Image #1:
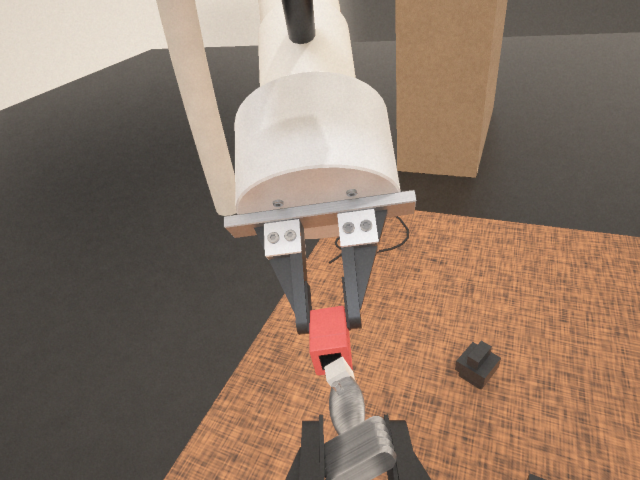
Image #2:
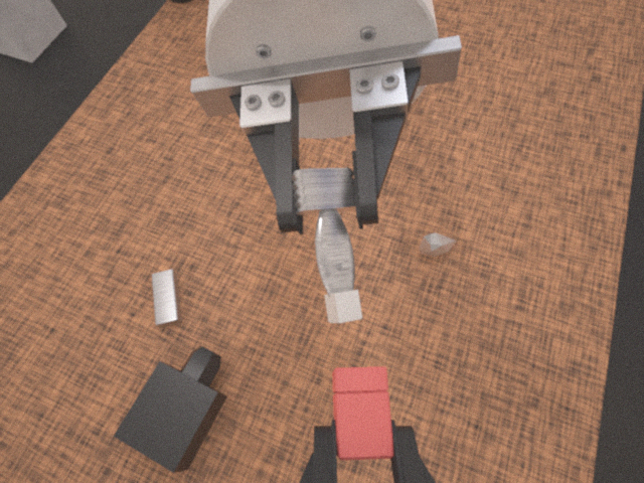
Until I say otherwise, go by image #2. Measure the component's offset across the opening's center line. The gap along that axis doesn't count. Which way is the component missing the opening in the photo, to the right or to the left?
It's missing it to the left.

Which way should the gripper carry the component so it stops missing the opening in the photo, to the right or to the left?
It should carry it to the right.

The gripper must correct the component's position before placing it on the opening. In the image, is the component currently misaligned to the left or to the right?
To the left

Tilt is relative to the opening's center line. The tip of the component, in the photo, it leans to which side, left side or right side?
right

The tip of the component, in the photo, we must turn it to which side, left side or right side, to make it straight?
left

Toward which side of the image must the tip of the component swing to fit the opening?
Left

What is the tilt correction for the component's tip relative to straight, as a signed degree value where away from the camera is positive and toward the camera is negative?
-15°

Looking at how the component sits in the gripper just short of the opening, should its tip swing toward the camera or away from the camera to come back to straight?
Its tip should swing 15° toward the camera.

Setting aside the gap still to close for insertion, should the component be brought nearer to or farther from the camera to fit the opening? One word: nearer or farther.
farther

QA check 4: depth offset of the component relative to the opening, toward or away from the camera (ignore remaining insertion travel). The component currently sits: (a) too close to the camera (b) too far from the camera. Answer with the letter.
a

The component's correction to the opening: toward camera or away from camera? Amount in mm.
Away from camera, 11.1 mm.
